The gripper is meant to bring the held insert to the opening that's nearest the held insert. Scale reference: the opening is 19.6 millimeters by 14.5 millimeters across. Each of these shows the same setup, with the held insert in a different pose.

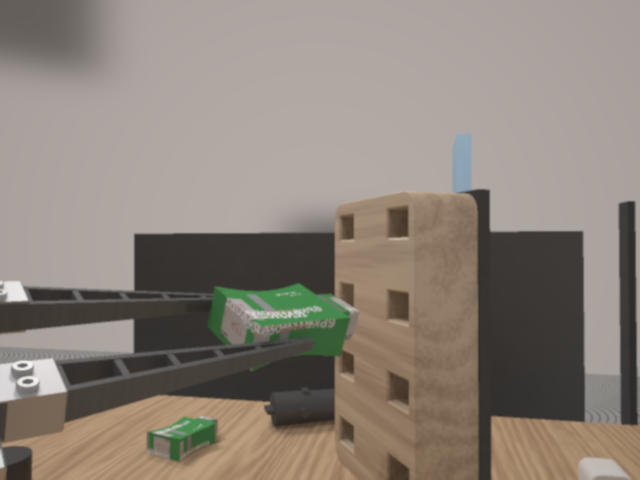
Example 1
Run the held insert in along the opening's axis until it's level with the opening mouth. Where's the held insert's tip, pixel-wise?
(397,313)

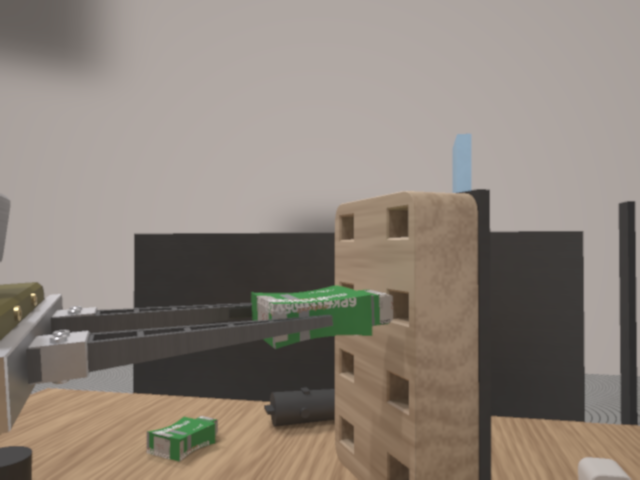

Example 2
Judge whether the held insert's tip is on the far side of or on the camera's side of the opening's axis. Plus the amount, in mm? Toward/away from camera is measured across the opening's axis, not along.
2 mm to the camera's side

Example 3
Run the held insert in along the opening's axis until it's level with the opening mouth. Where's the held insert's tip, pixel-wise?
(398,304)

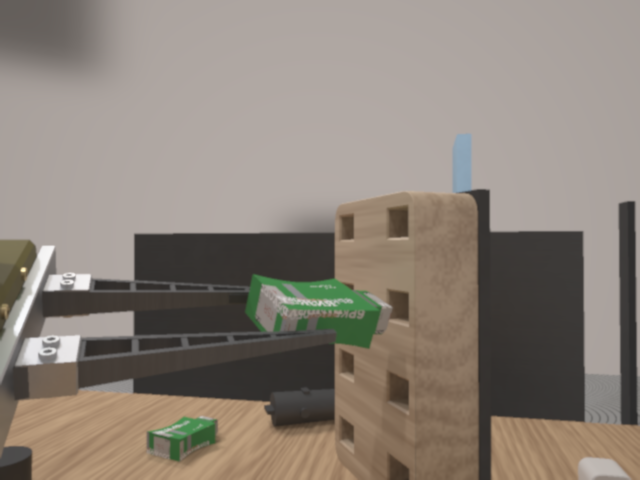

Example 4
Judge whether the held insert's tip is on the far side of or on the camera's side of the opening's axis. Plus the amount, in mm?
1 mm to the camera's side

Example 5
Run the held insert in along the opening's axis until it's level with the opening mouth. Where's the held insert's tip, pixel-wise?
(398,311)

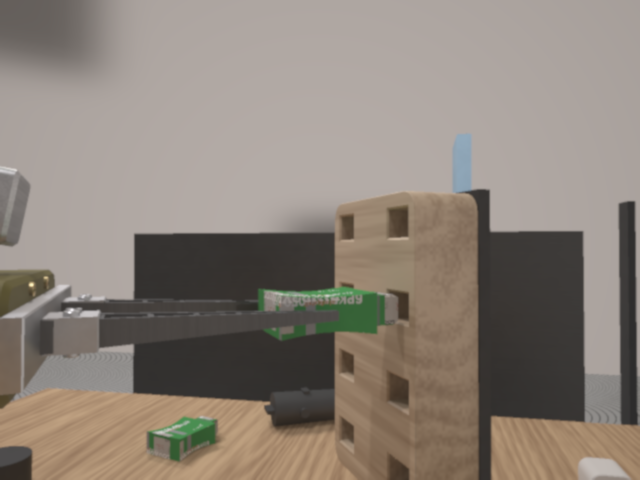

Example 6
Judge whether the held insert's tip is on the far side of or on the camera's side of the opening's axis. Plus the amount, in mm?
0 mm

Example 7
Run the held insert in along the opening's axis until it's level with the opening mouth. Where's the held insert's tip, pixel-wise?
(397,307)
